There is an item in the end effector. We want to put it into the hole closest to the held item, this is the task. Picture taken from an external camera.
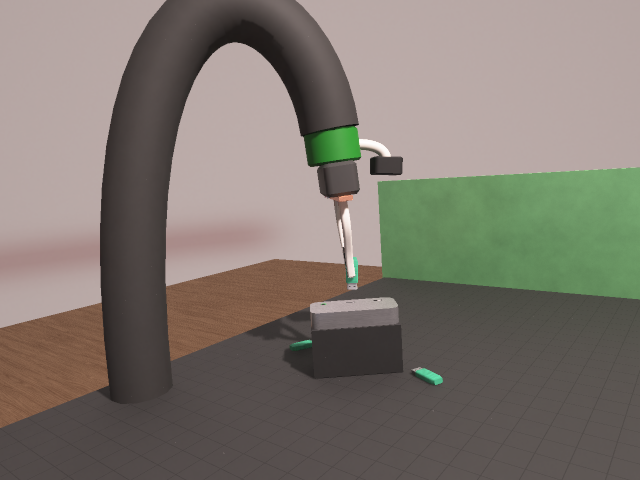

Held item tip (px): x=352, y=289
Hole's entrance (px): x=350, y=302
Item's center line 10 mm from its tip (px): x=352, y=281
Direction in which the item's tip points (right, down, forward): [0.02, 0.99, 0.12]
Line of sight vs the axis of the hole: 75 degrees
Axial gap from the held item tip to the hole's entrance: 18.3 mm
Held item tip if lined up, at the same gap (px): x=349, y=289
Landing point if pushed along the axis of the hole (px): x=352, y=302
